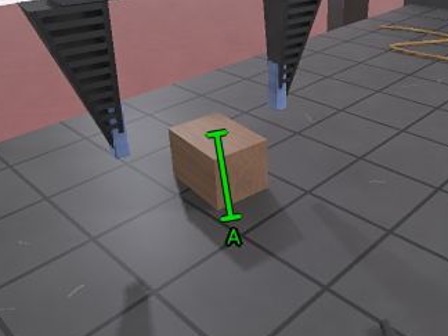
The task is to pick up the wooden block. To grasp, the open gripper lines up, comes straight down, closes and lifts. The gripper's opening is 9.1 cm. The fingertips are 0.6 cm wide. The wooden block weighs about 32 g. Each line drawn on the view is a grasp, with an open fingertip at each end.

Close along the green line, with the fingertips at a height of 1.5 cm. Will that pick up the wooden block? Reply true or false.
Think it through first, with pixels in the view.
Open fingertips: (216, 133) and (230, 217)
Way in: clear.
The fingers overlap it by 1.6 cm from their tips.
Width at the pads: 5.7 cm
Once gripped, the pads press on it about 15° from head-on.
Weight: about 32 g
Center of mass: (217, 157), 0.3 cm horizontally from the middle of where it's gripped
The pads can hold that.
Answer: true
